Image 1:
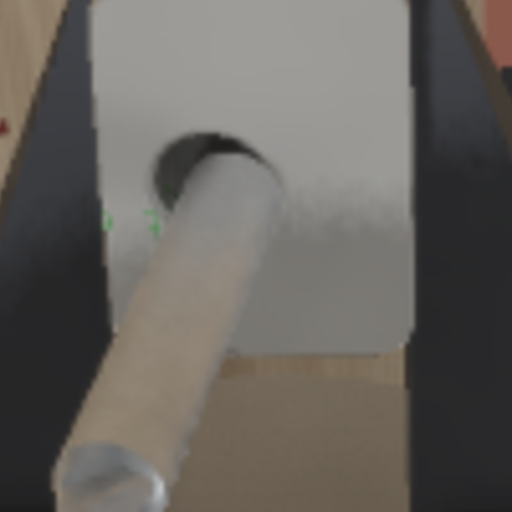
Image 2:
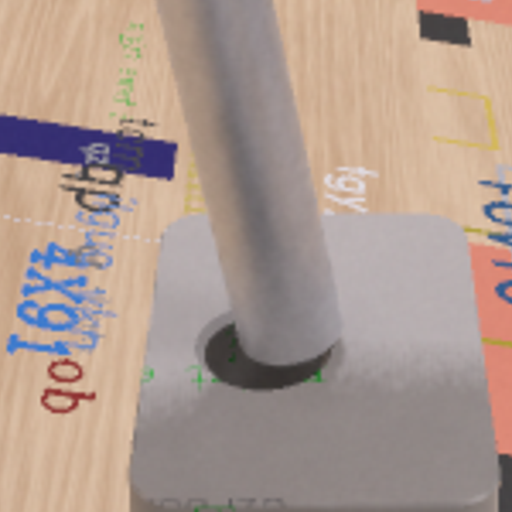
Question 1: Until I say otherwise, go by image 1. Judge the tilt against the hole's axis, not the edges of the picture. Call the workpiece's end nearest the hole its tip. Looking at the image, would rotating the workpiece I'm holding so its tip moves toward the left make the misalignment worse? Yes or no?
No
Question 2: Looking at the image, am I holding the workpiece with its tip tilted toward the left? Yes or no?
No
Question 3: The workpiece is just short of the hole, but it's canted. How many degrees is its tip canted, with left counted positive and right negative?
-11°
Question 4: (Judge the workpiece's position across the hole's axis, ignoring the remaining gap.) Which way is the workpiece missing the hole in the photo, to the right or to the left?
It's missing it to the right.
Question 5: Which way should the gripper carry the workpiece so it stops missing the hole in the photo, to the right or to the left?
It should carry it to the left.
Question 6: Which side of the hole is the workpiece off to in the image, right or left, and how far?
Right, 2.2 mm
